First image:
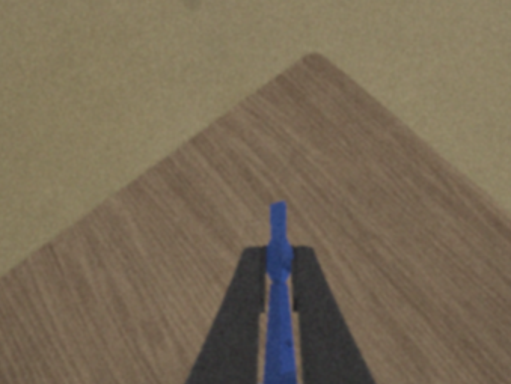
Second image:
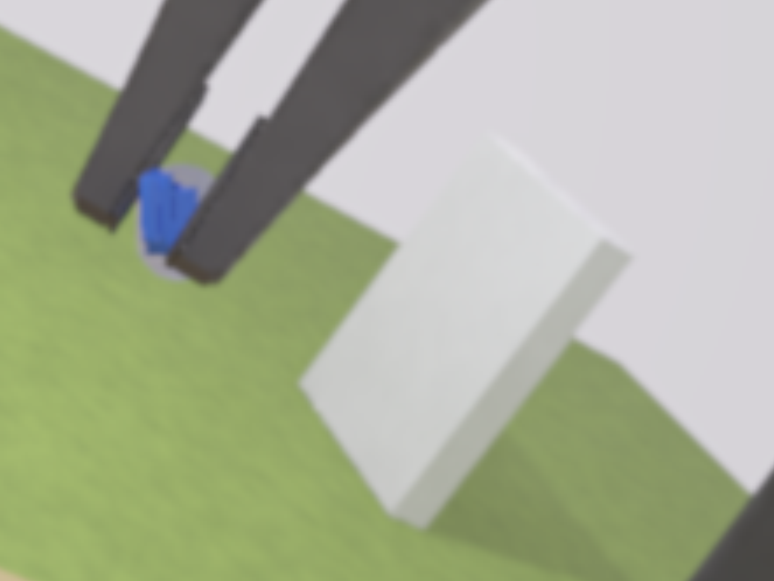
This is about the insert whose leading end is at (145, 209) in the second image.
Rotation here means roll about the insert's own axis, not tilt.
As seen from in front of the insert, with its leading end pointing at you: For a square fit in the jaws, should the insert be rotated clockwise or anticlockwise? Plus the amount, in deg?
32 degrees clockwise
